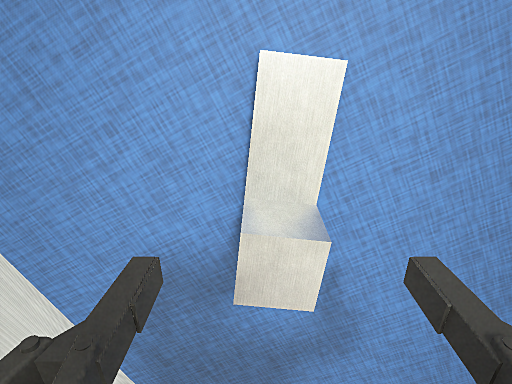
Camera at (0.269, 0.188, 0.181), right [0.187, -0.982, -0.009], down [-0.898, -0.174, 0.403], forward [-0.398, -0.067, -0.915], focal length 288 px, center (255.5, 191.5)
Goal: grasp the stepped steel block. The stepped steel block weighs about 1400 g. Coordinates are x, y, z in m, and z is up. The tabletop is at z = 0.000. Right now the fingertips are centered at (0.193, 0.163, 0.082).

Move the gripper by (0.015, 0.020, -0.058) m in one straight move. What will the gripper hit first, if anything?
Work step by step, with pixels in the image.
Path of the gripper's tip: (283, 269) to (247, 178)
Height above the table: 0.082 m to 0.025 m
Nothing is in the way.
Answer: Nothing

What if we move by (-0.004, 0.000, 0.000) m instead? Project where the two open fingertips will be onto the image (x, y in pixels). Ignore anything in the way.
(161, 276) and (402, 276)

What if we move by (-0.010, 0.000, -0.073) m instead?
(194, 210) and (348, 210)

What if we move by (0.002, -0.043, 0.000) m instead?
(262, 282) and (503, 282)

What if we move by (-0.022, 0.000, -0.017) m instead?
(169, 281) and (372, 281)
